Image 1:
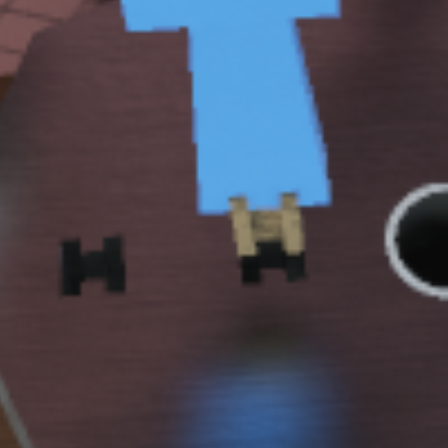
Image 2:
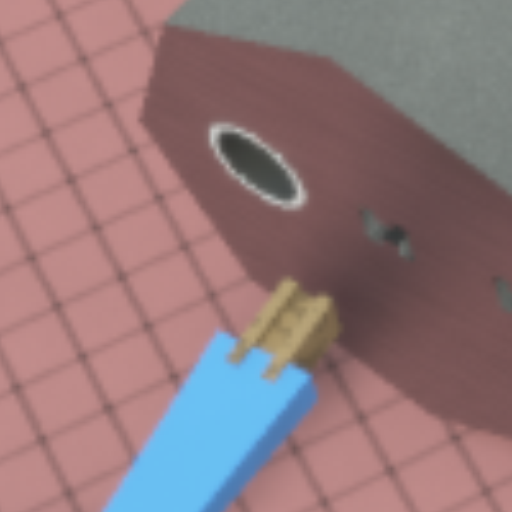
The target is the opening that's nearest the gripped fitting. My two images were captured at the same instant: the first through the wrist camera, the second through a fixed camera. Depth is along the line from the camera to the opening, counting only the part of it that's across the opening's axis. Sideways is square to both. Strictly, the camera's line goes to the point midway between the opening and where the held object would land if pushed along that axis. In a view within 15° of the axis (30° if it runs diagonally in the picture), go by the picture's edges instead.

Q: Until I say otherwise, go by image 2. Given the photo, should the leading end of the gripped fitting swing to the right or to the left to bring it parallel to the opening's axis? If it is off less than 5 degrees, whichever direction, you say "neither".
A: neither

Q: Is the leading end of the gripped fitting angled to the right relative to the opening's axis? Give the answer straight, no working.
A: no

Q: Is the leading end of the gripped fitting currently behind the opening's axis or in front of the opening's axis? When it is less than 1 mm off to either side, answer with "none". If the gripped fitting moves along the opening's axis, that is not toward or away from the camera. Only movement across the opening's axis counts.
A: in front

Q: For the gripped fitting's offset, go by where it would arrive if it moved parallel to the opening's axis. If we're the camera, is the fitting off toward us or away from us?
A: toward us

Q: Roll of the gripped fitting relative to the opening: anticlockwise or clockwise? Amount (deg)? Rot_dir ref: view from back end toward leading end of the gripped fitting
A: 1.5 degrees clockwise

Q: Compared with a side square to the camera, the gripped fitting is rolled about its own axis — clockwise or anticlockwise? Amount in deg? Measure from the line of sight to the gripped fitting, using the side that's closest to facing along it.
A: Can't tell exactly from this view: probably between 20.0 degrees anticlockwise and 62.0 degrees anticlockwise. I'd look again from closer, or from another side.

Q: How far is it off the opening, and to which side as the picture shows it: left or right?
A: 1.4 mm to the left
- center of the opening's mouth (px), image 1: (271, 254)
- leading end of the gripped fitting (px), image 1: (269, 227)
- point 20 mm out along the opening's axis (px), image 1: (271, 171)
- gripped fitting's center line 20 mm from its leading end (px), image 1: (256, 133)
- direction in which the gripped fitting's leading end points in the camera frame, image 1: [0.12, 0.62, 0.78]
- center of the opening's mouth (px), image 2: (387, 234)
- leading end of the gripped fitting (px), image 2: (314, 303)
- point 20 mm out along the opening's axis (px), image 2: (286, 353)
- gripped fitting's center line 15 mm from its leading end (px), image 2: (243, 399)
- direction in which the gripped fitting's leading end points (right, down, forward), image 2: [0.47, -0.72, 0.51]
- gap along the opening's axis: 1.42 cm
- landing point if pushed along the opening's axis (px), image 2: (385, 218)
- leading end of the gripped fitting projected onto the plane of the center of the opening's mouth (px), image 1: (270, 282)

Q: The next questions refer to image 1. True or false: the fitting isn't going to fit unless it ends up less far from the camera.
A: False
